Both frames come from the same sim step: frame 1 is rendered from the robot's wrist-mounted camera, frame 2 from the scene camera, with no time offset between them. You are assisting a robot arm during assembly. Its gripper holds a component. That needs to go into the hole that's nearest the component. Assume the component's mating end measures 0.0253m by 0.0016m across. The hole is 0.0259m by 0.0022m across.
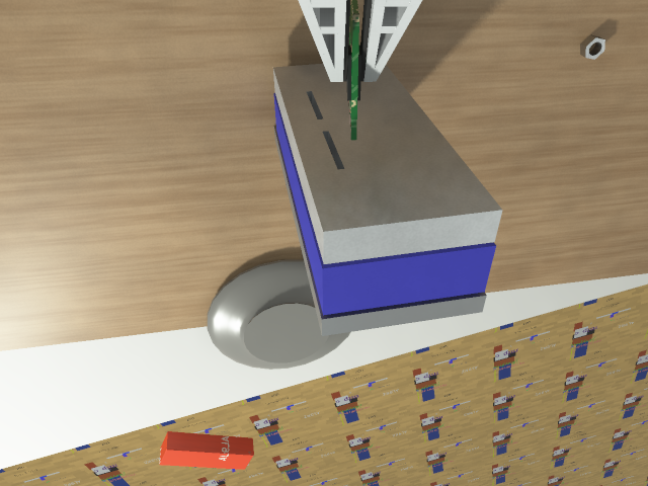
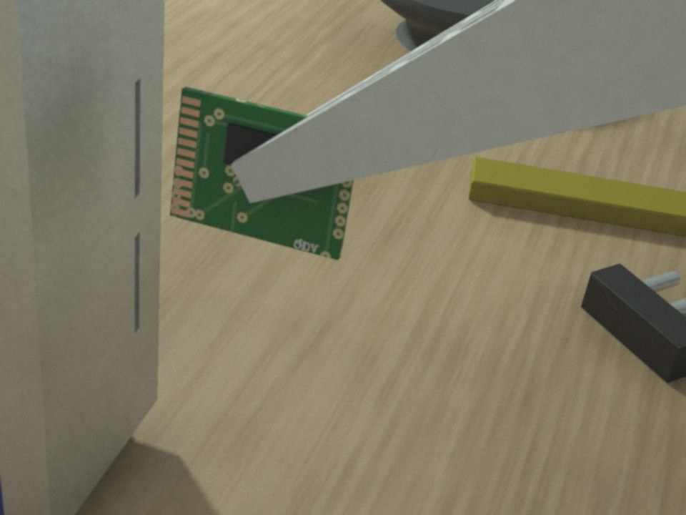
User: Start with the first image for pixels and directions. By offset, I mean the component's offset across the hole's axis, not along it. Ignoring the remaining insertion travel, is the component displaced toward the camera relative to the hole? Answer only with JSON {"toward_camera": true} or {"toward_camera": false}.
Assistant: {"toward_camera": true}

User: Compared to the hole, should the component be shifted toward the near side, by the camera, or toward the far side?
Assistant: Toward the far side, 2.0 mm.

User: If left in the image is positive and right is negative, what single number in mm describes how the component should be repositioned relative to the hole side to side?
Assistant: +6.0 mm

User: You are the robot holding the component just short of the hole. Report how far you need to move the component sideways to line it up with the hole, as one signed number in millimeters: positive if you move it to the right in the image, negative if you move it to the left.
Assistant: -6.0 mm

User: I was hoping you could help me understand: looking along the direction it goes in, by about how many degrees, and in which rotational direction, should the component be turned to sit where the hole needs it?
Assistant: 11.2° counterclockwise

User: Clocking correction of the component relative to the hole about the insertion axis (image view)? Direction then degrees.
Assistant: CCW 11.2 deg
